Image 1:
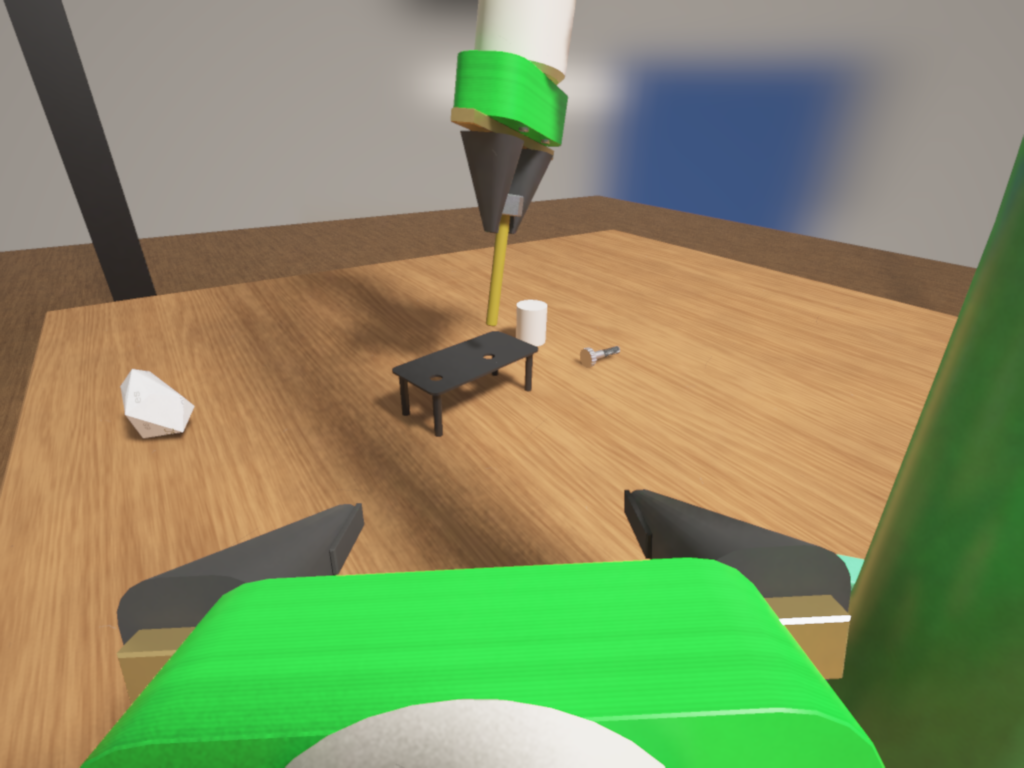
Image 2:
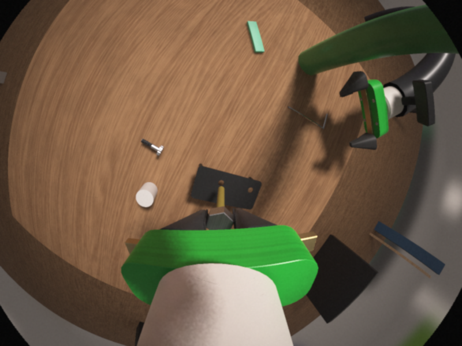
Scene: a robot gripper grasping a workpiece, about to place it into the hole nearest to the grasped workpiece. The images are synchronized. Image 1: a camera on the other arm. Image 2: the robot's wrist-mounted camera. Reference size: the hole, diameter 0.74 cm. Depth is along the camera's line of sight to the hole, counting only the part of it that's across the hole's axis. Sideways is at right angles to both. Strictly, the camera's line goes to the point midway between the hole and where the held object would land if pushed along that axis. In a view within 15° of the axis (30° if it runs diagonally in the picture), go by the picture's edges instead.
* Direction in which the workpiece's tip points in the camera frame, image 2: [-0.01, -0.24, 0.97]
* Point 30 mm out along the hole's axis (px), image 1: (489, 309)
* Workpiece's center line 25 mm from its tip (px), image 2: (220, 197)
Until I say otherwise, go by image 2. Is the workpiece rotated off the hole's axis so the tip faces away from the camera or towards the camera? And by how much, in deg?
6° away
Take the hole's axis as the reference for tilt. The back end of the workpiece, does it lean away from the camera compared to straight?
No
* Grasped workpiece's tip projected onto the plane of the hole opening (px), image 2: (218, 183)
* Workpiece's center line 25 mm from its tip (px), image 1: (496, 283)
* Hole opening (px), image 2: (221, 183)
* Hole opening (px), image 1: (489, 356)
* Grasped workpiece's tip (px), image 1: (491, 325)
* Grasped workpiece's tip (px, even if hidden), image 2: (221, 189)
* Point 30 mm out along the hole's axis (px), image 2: (226, 192)
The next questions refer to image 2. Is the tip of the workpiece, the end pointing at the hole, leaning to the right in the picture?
Yes
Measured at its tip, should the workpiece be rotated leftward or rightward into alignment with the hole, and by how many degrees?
Leftward, 10°
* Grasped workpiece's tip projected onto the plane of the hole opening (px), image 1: (491, 353)
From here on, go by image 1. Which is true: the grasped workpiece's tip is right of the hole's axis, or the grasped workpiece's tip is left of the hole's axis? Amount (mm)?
1 mm right
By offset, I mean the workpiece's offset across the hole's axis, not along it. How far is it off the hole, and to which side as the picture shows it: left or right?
1 mm to the right
